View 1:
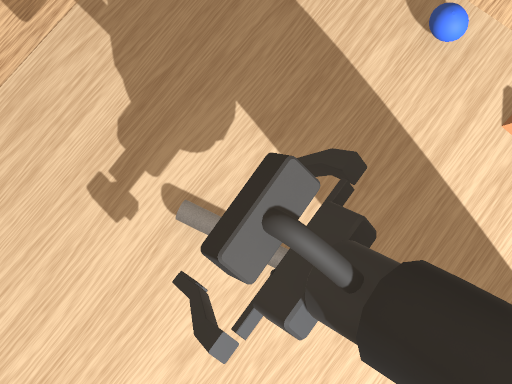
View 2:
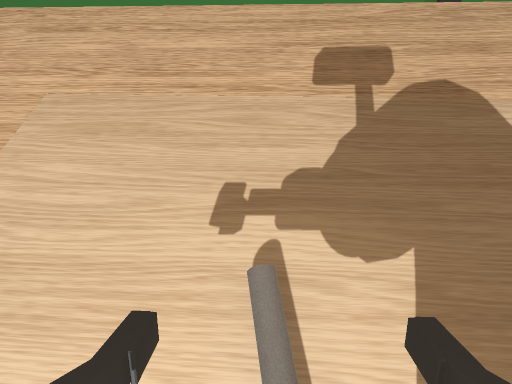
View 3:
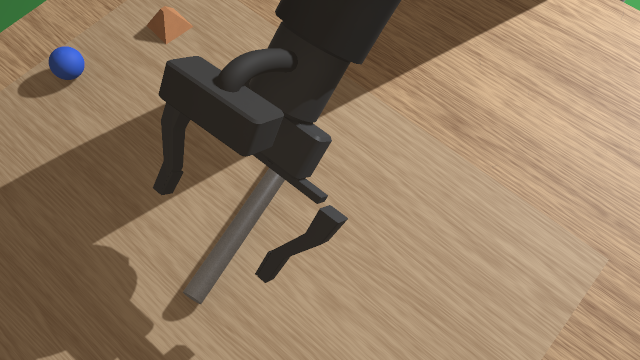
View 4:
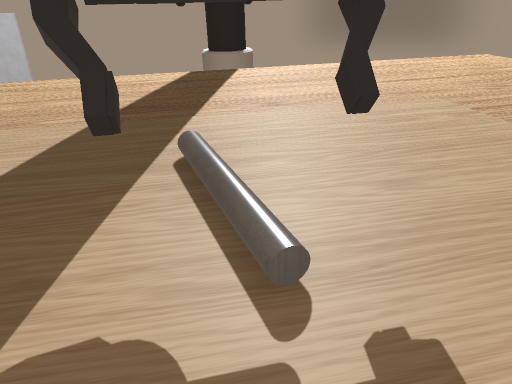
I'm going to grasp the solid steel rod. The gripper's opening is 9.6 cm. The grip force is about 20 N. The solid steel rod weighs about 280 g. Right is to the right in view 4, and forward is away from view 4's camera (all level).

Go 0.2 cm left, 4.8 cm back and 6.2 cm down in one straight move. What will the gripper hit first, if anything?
The table
